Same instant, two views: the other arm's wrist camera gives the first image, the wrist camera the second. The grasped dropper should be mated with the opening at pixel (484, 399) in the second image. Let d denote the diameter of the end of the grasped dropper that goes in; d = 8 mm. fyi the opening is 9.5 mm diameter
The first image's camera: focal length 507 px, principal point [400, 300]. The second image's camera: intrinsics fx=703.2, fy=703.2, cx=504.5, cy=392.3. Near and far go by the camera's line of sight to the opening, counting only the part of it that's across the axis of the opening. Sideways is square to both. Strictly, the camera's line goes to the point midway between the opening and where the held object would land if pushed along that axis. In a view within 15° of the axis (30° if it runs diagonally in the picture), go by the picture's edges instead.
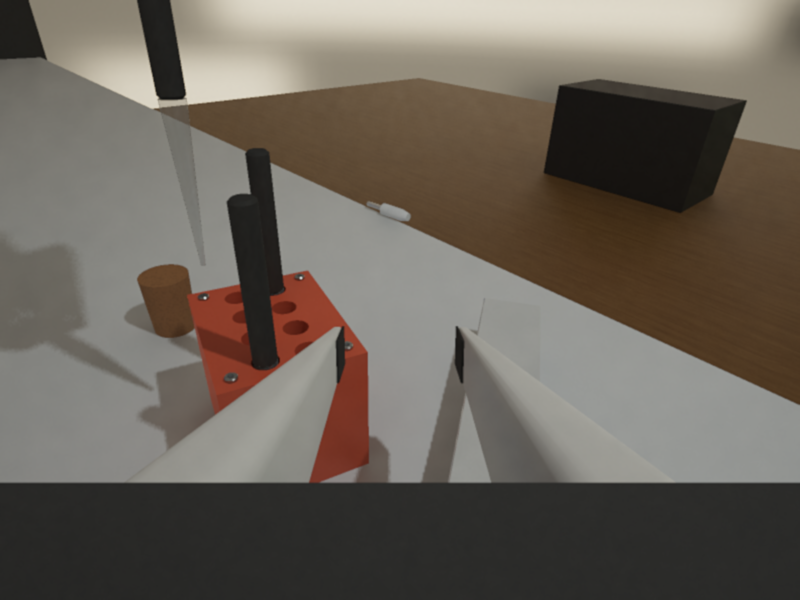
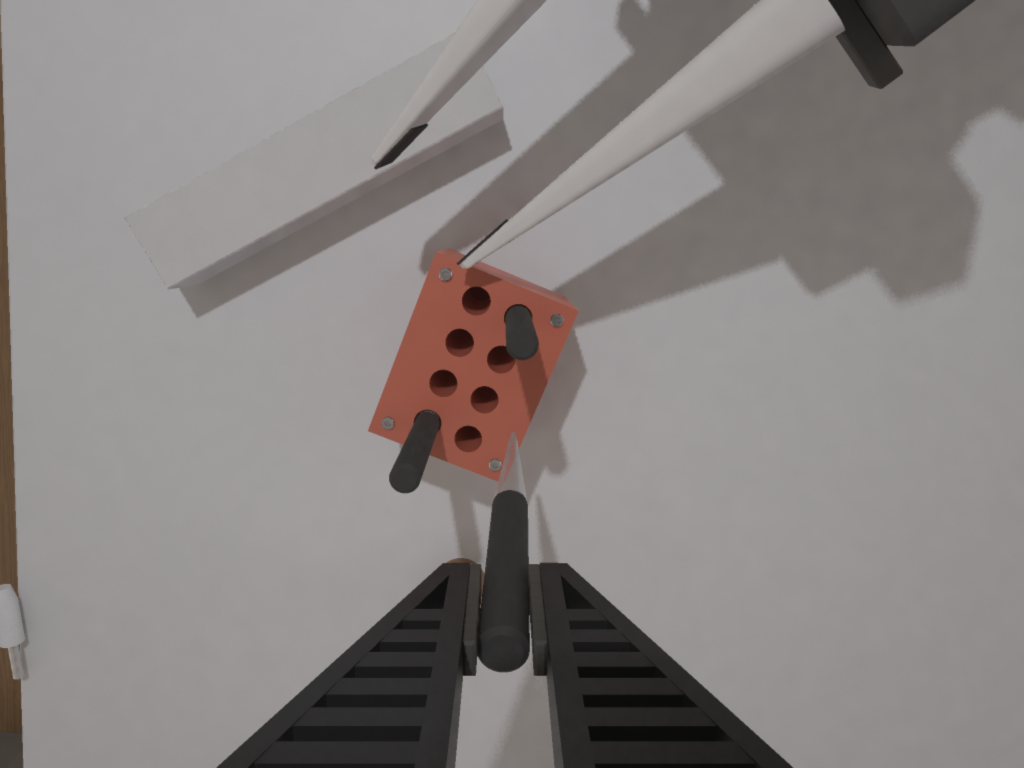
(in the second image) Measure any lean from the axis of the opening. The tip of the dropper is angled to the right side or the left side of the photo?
It is angled to the right side.
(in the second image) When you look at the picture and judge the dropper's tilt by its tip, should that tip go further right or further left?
The tip should go further left.
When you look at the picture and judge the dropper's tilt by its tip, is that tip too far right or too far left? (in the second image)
The tip is too far right.
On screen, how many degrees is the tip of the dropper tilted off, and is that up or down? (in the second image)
2°, up
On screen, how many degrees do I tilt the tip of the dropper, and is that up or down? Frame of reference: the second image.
2°, down
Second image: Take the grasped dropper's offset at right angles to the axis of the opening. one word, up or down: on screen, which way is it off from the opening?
down
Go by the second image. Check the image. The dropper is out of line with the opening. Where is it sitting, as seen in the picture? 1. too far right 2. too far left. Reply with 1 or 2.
1
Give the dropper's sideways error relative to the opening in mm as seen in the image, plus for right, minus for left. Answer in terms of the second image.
+9.5 mm
